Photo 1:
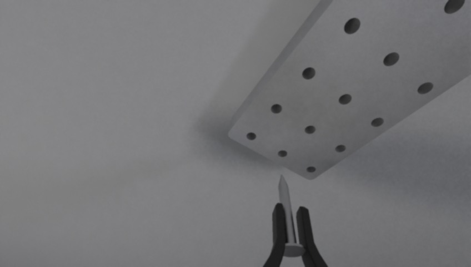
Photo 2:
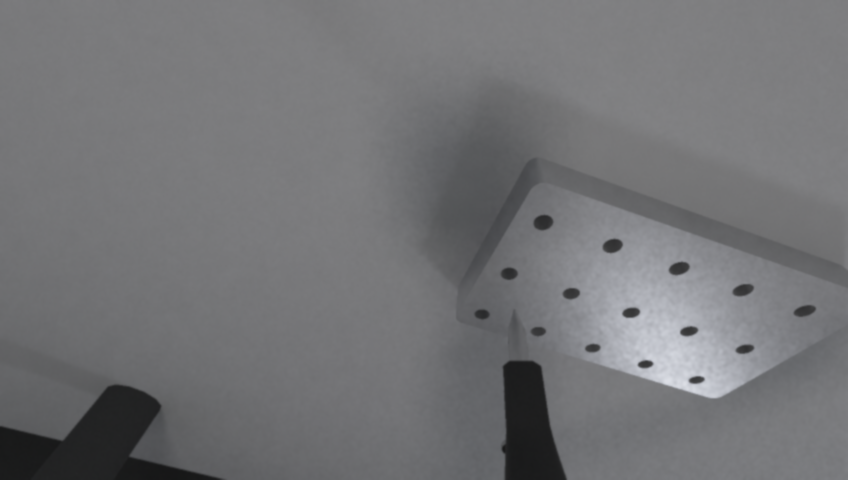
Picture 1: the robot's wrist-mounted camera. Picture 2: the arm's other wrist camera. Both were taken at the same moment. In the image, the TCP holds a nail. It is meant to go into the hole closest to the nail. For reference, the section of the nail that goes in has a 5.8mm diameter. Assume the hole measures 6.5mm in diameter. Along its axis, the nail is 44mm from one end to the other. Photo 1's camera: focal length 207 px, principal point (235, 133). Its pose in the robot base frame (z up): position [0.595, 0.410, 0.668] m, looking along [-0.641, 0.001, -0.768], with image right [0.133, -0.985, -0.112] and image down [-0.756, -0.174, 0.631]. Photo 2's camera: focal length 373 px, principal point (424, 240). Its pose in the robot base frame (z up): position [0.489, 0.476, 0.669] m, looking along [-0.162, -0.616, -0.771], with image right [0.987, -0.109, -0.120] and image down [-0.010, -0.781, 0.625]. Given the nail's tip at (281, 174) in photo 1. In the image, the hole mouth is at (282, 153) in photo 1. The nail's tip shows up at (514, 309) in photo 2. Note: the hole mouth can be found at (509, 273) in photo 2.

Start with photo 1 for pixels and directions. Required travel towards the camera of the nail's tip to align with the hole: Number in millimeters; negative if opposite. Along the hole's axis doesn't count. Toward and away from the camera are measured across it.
-1

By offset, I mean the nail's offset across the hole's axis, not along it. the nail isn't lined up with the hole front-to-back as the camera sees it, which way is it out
forward, toward the camera

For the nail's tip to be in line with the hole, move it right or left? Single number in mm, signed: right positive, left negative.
2

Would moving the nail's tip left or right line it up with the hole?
right

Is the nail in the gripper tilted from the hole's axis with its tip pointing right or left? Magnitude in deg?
2° left
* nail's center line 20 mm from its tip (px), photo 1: (285, 204)
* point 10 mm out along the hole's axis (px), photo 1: (283, 164)
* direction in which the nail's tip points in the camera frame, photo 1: [0.07, -0.63, 0.77]
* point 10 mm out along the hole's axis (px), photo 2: (510, 293)
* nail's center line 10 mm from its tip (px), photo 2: (517, 335)
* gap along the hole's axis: 19 mm
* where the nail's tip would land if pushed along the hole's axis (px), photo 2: (511, 269)
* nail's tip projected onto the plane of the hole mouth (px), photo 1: (279, 152)
